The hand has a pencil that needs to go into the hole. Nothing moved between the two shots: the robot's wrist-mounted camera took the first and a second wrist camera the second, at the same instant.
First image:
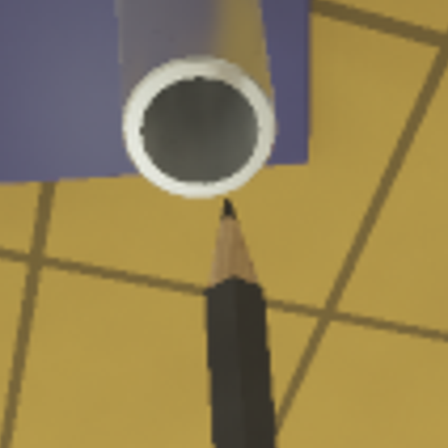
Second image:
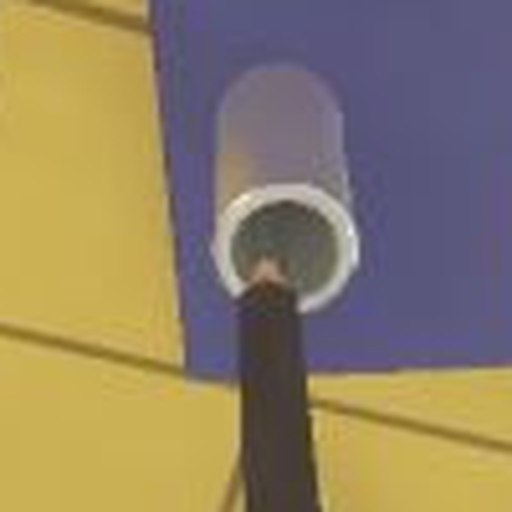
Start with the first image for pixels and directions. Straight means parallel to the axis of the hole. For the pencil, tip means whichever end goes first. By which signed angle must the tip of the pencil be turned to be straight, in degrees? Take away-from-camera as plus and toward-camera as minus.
+3°
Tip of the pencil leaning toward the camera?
Yes
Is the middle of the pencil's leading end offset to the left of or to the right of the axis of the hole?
right
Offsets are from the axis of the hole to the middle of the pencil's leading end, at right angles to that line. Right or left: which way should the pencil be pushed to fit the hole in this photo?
It should be pushed to the left.
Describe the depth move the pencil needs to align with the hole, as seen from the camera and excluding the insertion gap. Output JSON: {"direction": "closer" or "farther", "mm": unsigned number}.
{"direction": "closer", "mm": 3.8}
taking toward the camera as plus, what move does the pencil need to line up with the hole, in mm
+3.8 mm
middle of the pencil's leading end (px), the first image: (227, 201)
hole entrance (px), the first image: (199, 133)
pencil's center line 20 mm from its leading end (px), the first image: (236, 327)
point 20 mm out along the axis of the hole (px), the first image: (210, 247)
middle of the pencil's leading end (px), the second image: (264, 255)
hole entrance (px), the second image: (285, 252)
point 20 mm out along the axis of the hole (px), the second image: (288, 327)
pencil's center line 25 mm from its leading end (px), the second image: (270, 344)
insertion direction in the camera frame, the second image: [-0.03, -0.63, 0.78]
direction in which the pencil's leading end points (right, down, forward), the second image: [-0.05, -0.58, 0.81]
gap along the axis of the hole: 7.9 mm
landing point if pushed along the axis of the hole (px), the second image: (263, 227)
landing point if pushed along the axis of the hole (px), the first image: (223, 158)
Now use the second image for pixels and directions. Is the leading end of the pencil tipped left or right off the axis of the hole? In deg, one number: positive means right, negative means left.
-1
